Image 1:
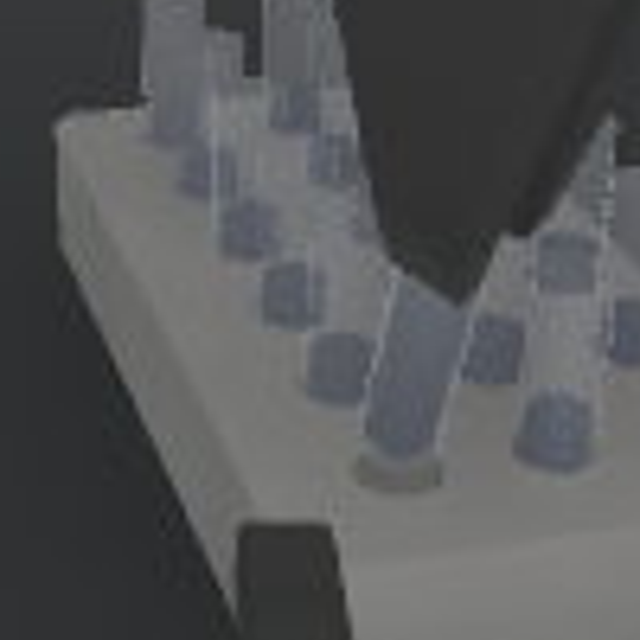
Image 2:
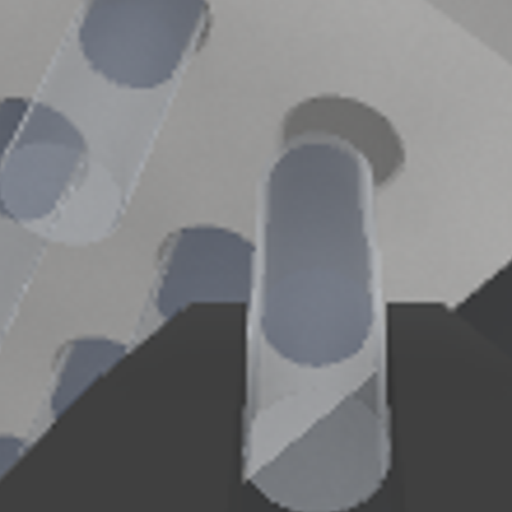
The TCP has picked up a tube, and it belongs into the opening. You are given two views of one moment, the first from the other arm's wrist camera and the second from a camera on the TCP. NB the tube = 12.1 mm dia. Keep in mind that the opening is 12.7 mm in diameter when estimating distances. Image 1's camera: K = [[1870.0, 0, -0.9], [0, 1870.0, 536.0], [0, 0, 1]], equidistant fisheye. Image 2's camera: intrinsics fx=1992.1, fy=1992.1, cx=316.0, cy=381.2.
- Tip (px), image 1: (397, 437)
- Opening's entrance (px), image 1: (398, 469)
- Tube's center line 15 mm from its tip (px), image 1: (415, 370)
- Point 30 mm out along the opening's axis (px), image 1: (412, 286)
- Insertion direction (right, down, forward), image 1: [0.05, 0.81, 0.58]
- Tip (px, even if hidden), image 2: (316, 182)
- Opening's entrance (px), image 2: (340, 148)
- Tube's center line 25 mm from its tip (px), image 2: (316, 291)
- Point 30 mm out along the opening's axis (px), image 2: (276, 342)
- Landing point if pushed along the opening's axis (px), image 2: (324, 158)
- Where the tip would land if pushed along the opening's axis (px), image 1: (395, 460)

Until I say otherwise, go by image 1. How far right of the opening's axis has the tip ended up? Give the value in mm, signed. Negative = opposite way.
0

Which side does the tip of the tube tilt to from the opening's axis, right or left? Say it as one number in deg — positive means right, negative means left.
-7

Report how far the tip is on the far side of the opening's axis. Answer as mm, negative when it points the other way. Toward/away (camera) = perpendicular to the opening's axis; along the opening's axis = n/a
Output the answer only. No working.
2

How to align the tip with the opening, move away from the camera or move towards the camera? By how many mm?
2 mm towards

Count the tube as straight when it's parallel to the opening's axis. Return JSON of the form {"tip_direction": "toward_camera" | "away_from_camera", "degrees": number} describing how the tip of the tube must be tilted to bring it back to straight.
{"tip_direction": "toward_camera", "degrees": 18}
